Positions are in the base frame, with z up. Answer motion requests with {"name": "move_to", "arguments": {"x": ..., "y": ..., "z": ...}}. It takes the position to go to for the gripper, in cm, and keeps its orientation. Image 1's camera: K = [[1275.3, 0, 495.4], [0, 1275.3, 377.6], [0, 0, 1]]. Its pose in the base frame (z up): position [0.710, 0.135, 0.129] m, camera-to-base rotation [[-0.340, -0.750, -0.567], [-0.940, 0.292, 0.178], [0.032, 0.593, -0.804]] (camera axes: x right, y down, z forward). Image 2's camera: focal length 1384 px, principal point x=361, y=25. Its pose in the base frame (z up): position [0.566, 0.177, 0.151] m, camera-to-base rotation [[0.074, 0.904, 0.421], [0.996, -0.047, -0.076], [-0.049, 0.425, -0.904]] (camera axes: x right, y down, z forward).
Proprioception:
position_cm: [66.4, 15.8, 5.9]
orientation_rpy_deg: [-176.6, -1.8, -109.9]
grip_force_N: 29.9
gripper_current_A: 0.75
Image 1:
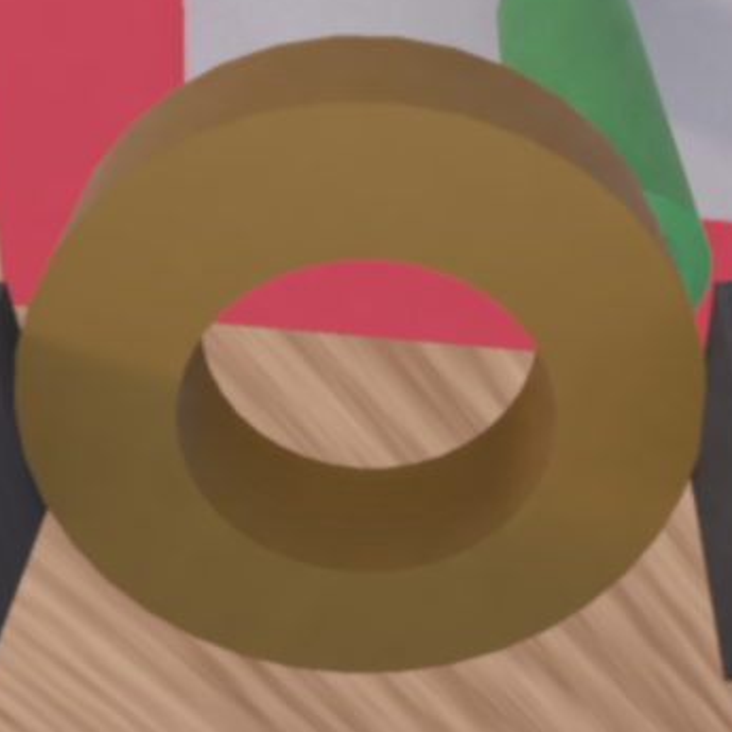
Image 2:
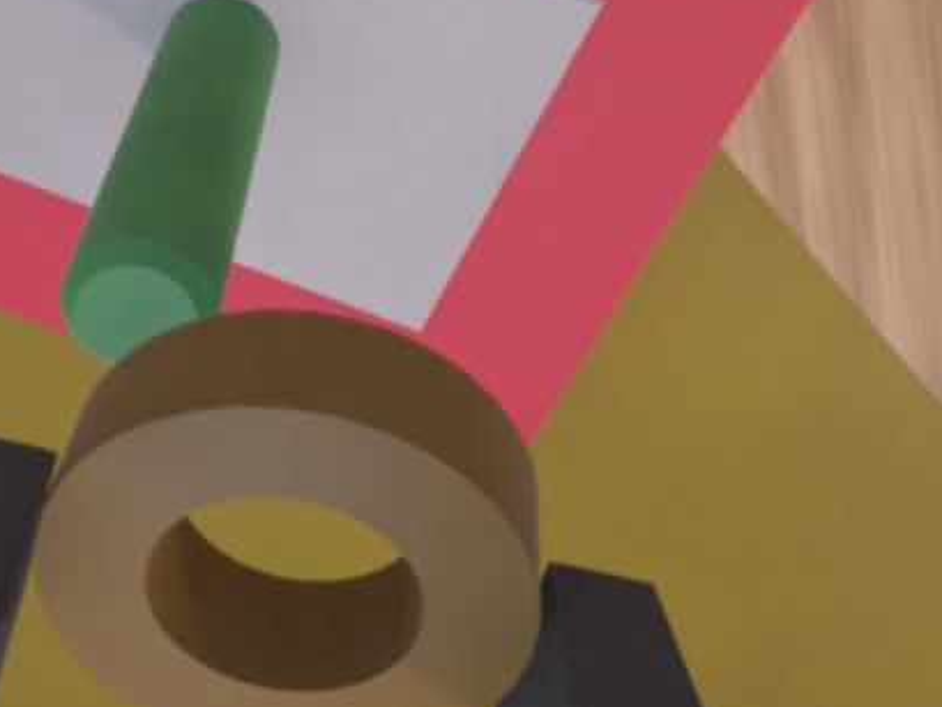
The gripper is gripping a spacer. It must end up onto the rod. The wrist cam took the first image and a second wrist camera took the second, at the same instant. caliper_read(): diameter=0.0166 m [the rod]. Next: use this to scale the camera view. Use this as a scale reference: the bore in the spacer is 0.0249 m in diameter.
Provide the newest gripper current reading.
0.75 A
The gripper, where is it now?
[66.4, 15.8, 5.9]
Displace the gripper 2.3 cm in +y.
{"name": "move_to", "arguments": {"x": 66.4, "y": 18.1, "z": 5.9}}
